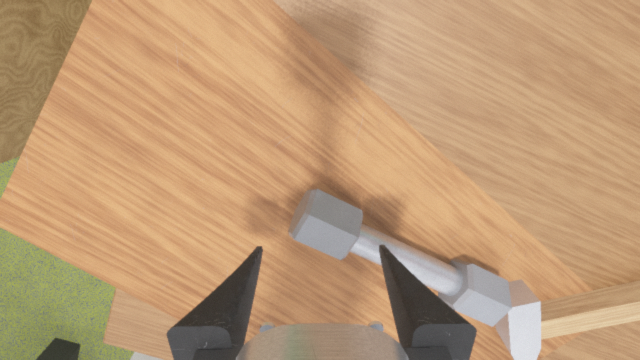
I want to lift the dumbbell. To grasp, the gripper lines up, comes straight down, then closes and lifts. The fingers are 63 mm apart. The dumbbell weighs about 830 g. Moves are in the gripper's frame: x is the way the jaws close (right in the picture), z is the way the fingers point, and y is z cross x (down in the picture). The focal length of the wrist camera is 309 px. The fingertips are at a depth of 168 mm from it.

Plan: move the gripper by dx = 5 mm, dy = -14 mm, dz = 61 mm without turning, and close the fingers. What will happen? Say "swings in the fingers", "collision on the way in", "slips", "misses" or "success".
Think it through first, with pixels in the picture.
Open fingertips: (282, 179) and (372, 178)
Their height above the table: 24 mm
Way in: clear.
Between the pads: nothing. They close 10 mm to the side of it.
Answer: misses

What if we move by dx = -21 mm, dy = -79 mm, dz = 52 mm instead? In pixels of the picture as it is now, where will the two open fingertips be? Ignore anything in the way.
(231, 85) and (337, 84)

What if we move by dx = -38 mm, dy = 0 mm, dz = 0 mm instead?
(192, 249) and (308, 248)

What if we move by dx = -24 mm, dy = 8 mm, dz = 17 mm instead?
(228, 243) and (333, 242)

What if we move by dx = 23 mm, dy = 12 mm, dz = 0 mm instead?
(305, 265) and (418, 264)

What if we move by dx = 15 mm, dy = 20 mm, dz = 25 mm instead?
(294, 251) and (392, 250)

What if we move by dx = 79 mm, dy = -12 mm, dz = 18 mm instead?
(402, 211) and (511, 210)

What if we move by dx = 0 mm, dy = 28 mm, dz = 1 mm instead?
(266, 287) and (375, 286)

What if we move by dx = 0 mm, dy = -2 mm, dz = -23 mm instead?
(254, 274) and (387, 272)
